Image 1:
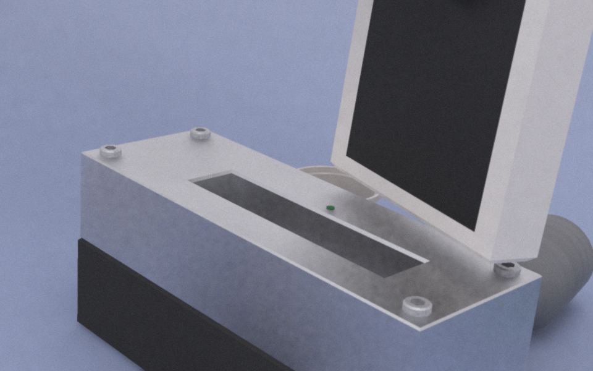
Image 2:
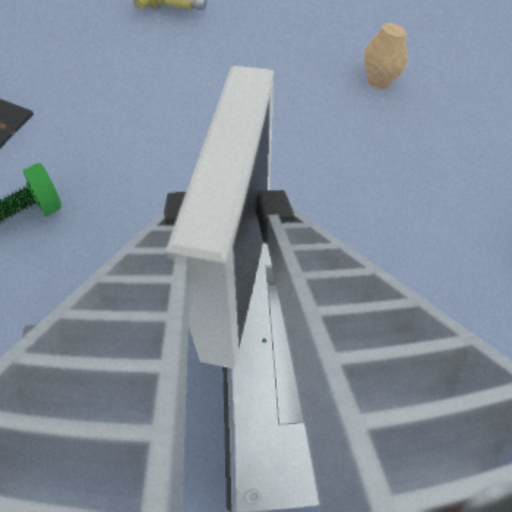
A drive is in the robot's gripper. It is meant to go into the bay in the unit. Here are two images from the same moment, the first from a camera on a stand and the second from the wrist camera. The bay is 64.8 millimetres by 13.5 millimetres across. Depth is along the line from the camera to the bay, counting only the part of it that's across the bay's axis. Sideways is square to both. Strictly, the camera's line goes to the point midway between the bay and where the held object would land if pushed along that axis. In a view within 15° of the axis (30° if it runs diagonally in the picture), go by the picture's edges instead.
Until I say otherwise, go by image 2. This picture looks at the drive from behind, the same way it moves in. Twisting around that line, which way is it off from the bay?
Clockwise.
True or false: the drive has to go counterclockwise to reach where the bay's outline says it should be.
True.
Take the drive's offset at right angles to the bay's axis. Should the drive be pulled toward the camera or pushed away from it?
pulled
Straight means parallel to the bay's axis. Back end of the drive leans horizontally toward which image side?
Left
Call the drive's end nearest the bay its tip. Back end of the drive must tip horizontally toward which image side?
Right
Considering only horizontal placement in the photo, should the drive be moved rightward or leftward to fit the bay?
It should be moved rightward.
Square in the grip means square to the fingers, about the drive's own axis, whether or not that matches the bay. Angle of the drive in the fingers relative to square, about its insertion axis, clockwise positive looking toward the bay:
+15°
